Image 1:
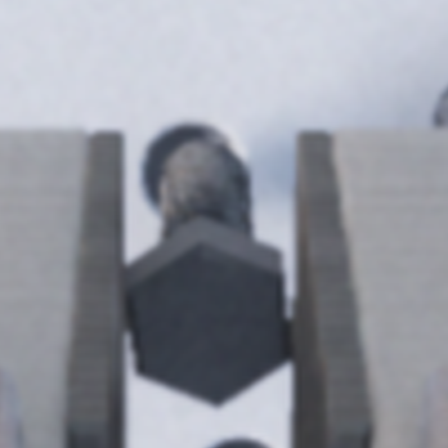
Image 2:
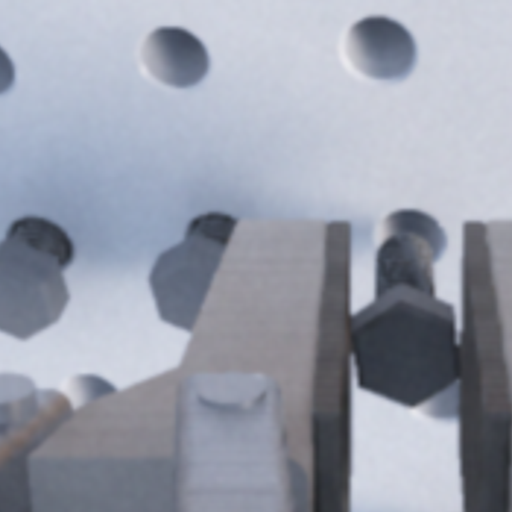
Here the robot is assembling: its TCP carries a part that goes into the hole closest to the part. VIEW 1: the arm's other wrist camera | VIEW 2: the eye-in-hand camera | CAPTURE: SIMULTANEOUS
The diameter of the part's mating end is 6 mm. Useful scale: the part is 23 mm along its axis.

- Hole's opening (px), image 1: (195, 174)
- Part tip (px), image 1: (205, 180)
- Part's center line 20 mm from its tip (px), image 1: (208, 306)
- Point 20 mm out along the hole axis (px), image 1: (253, 207)
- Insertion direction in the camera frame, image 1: [-0.17, -0.15, 0.97]
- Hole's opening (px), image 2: (410, 238)
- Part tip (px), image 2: (404, 258)
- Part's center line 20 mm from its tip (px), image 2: (406, 342)
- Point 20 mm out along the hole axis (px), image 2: (376, 366)
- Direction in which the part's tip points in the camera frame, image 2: [0.00, -0.42, 0.91]
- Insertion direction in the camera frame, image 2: [0.17, -0.64, 0.75]
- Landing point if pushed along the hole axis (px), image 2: (409, 238)
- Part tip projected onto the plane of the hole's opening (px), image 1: (196, 174)
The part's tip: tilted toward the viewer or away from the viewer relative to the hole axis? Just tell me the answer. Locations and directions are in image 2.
Away
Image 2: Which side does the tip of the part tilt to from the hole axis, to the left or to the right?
Left
